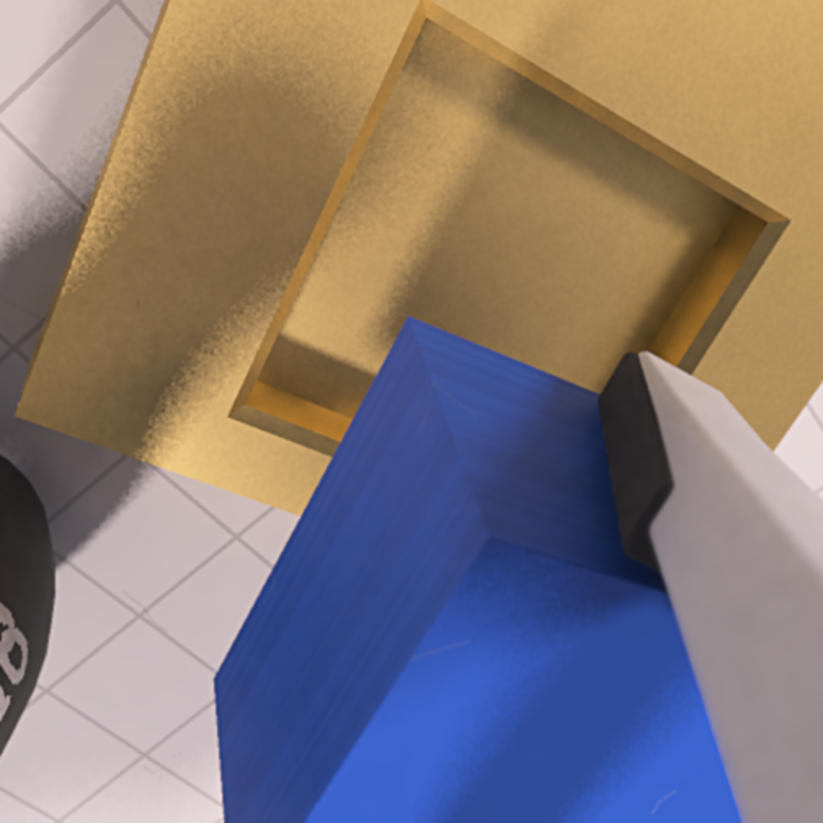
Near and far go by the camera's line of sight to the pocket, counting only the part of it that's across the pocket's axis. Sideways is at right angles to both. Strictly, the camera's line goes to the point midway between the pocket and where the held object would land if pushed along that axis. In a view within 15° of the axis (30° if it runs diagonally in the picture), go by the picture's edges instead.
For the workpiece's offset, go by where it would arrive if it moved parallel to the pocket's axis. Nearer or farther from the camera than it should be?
farther

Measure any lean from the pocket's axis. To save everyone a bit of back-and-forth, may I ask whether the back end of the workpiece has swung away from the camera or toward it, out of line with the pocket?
Away

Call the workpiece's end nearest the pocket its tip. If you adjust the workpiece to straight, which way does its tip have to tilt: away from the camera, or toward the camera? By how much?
Away from the camera, 7 degrees

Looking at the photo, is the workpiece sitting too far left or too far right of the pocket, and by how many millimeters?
Too far left, 17.1 mm

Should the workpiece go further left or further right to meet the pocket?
right
